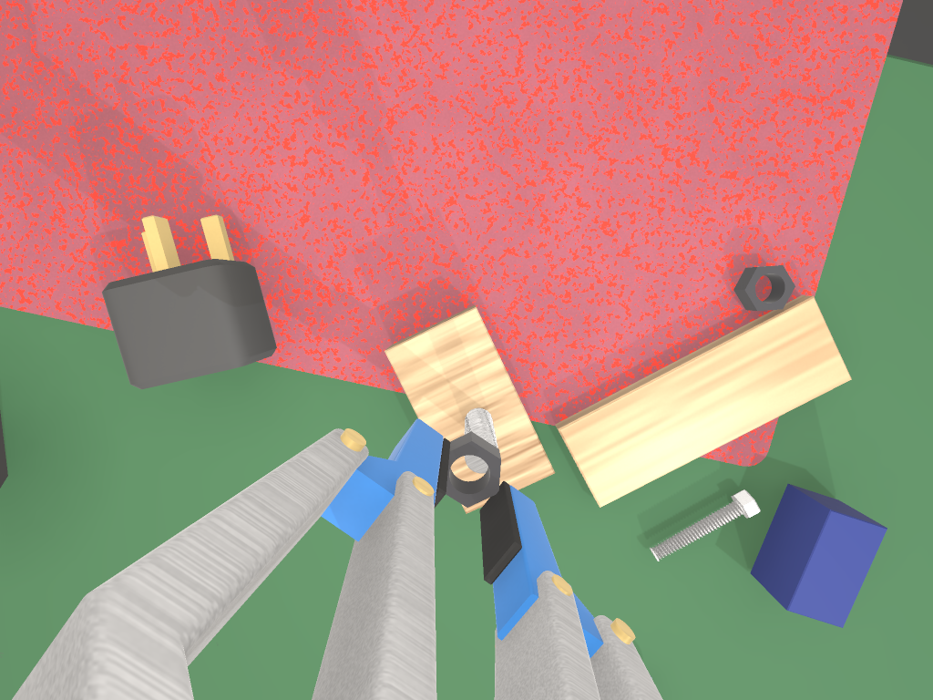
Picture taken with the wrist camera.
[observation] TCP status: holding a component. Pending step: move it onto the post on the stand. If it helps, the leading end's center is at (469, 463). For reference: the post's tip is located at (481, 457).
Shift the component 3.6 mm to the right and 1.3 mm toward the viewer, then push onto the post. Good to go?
Yes. It's already straight, so go ahead.

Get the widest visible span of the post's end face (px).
34

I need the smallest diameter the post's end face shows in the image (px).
33

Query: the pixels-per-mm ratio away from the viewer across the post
3.5

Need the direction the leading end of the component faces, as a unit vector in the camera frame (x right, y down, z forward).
[0.00, -0.15, 0.99]

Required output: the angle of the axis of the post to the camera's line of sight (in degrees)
19

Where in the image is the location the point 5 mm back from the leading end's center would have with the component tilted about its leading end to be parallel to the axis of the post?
(469, 469)

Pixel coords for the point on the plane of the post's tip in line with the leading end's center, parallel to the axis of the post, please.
(469, 462)
